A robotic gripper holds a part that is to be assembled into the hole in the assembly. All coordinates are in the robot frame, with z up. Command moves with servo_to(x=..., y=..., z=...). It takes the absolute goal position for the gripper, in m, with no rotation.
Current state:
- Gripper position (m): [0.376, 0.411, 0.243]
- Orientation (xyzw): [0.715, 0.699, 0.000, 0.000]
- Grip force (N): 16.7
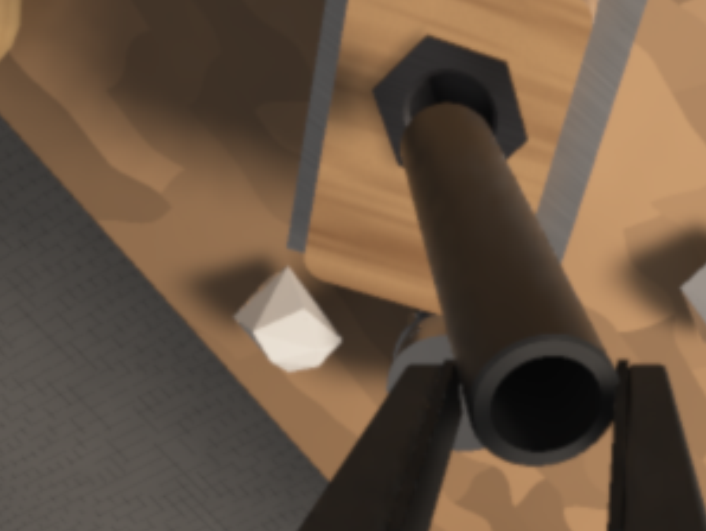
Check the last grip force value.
16.7 N

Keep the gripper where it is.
servo_to(x=0.376, y=0.411, z=0.243)
